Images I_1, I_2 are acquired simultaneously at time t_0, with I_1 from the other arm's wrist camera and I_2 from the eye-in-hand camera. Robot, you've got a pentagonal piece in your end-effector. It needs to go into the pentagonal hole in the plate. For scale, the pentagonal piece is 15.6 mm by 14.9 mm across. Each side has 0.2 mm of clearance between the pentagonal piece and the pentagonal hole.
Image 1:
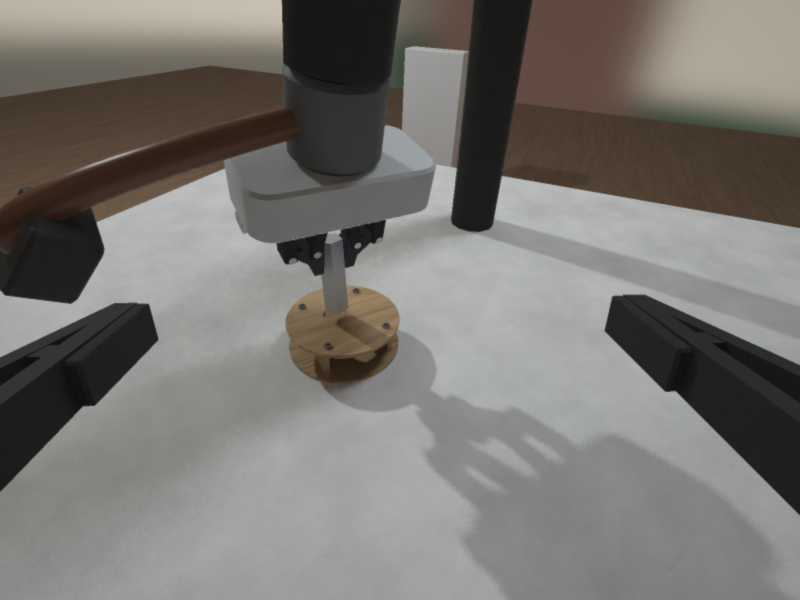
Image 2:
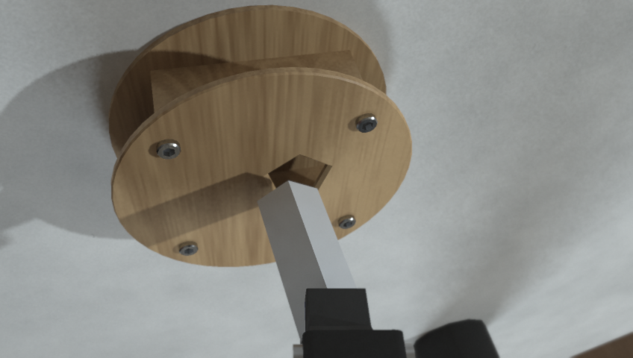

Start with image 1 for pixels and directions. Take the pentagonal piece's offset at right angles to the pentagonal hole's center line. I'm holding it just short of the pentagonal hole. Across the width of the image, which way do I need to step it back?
To the left.
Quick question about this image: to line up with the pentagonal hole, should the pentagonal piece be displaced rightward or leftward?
It should be displaced leftward.
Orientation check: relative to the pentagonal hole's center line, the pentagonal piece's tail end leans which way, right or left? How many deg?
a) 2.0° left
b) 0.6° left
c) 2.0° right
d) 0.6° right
a
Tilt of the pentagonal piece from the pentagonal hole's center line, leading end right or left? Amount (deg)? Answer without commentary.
Right, 2.0°
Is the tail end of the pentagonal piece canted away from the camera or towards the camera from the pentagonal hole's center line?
Away
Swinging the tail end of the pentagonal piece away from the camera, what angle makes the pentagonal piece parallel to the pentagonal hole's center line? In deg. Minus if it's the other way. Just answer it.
-3.2
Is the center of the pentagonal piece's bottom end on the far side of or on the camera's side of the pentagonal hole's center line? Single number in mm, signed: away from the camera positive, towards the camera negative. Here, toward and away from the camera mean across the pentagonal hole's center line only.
-4.2
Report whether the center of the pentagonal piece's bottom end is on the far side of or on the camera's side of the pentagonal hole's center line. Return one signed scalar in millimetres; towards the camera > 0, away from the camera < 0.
4.2
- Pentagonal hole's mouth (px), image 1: (335, 312)
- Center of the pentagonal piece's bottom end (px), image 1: (336, 307)
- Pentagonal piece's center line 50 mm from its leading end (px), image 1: (329, 241)
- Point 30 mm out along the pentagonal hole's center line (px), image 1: (332, 276)
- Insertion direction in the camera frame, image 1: [-0.04, 0.81, 0.59]
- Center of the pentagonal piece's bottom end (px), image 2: (287, 200)
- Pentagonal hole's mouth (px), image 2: (297, 178)
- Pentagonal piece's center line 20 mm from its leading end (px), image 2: (310, 267)
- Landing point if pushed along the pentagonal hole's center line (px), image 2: (281, 179)
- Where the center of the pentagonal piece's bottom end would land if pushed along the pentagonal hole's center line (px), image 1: (337, 315)
